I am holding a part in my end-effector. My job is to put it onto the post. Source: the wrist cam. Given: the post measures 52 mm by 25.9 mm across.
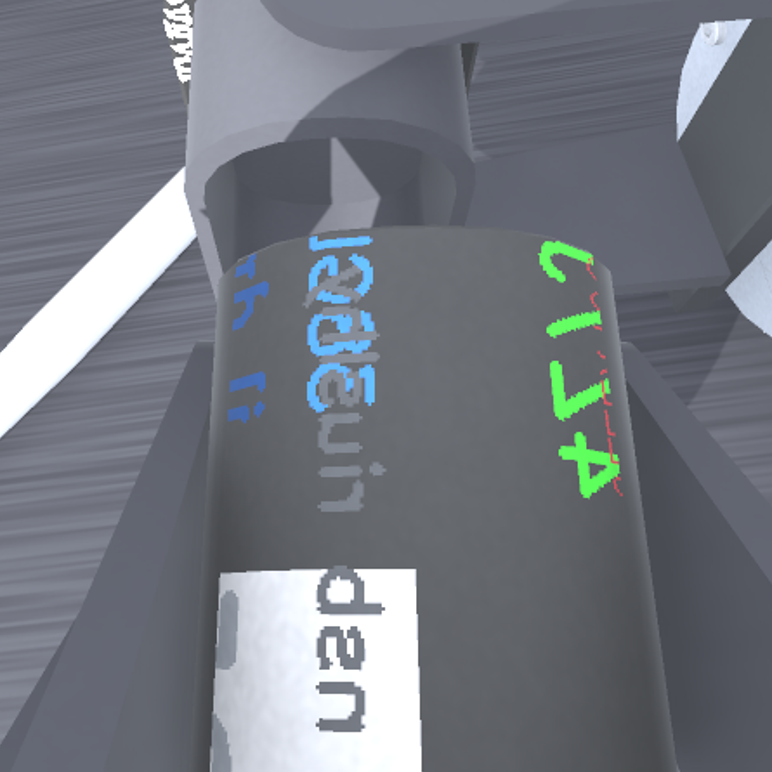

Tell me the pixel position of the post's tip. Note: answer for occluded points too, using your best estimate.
[330, 253]
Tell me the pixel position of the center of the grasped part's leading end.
[411, 338]
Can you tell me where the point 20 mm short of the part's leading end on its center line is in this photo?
[419, 572]
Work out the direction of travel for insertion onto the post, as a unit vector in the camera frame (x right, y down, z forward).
[-0.03, -0.86, 0.50]
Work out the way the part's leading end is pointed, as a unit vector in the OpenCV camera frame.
[0.00, -0.89, 0.45]
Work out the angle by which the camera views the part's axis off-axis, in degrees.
74.7
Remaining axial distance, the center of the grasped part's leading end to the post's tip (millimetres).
10 mm
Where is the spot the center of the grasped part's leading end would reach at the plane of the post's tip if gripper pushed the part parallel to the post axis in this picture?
[403, 239]
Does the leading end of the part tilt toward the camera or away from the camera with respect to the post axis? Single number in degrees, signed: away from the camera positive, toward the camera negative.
-3.6
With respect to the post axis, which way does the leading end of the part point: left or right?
right
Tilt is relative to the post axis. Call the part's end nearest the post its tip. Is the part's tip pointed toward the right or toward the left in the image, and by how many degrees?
Toward the right, 2.0°
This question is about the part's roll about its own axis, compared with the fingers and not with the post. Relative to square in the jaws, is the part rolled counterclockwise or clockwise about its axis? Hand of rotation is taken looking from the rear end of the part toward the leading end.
counterclockwise
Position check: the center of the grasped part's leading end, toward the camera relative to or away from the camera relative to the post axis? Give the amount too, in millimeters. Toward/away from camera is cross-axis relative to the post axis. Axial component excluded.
3 mm toward
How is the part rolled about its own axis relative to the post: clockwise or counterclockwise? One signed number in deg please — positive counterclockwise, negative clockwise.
4.0
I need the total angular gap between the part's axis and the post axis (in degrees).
4.1
